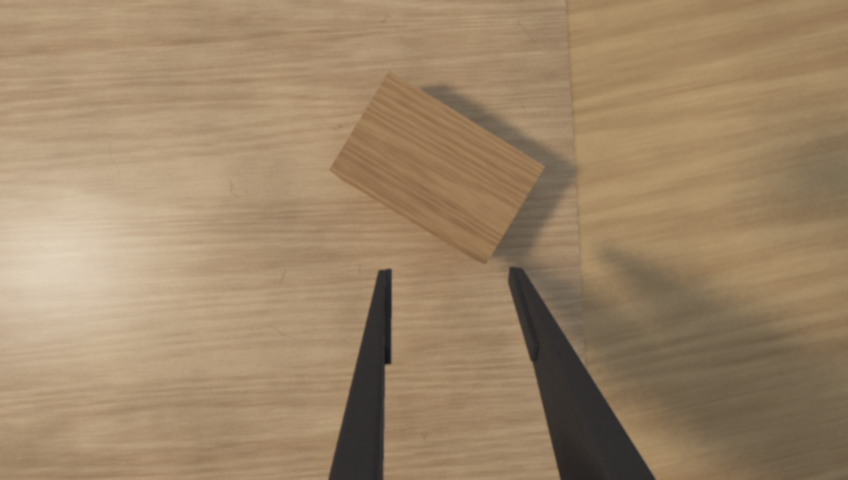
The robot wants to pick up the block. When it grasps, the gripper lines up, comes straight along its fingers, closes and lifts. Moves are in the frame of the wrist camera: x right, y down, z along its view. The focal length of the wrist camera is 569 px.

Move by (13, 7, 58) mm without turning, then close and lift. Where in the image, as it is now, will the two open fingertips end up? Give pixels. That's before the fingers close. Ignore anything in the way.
(432, 283) and (519, 282)

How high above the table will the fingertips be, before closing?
13 mm

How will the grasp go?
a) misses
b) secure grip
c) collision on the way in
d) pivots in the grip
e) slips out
a

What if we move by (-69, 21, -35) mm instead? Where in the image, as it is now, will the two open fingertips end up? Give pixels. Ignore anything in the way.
(101, 372) and (250, 369)

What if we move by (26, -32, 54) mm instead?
(463, 188) and (551, 187)
